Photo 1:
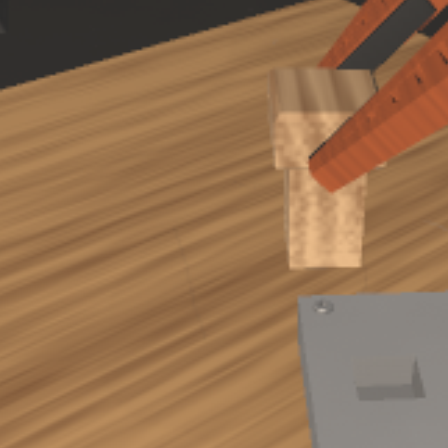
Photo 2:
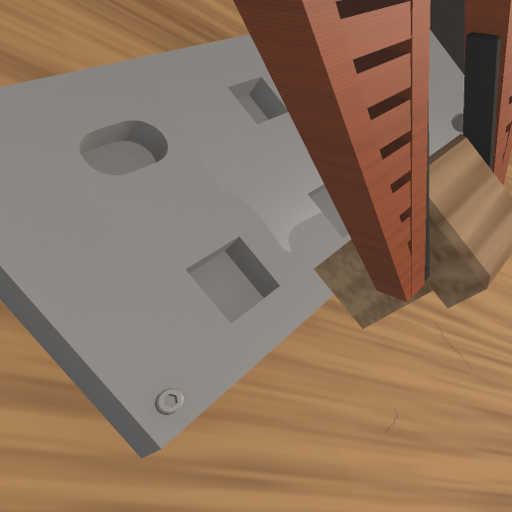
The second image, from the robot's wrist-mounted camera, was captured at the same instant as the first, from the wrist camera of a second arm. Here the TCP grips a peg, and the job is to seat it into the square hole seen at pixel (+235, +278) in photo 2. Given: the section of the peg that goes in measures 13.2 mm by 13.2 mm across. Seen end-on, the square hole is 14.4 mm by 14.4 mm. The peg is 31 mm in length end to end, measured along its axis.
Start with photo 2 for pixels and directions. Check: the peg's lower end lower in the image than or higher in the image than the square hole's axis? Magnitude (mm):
lower, 9.2 mm
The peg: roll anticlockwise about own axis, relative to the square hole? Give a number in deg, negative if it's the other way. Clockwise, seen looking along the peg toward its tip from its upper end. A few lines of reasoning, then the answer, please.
Across its tip, its midline runs from x=336, y=250 to x=382, y=307
Matched to the square hole, that would run from x=336, y=250 to x=382, y=307
So it's rolled about 0°
Answer: 0
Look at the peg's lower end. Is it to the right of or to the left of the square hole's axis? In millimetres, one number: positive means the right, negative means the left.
11.9
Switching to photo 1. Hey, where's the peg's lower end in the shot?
x=321, y=248
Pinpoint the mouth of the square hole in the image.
x=387, y=377
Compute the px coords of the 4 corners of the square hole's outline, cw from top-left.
x=350, y=357, x=414, y=355, x=426, y=398, x=358, y=401
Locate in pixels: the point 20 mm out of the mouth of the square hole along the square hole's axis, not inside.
x=394, y=301
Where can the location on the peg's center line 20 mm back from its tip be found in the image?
x=324, y=150
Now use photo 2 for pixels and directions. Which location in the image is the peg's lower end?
x=359, y=279
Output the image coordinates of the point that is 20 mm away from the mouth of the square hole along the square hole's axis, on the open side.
x=276, y=241
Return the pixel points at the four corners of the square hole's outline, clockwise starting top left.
x=185, y=269, x=239, y=236, x=280, y=285, x=231, y=323
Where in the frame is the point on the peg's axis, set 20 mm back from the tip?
x=430, y=232
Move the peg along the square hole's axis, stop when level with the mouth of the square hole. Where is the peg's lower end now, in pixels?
x=278, y=332
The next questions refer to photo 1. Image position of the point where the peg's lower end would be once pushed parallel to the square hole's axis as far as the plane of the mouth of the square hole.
x=318, y=379
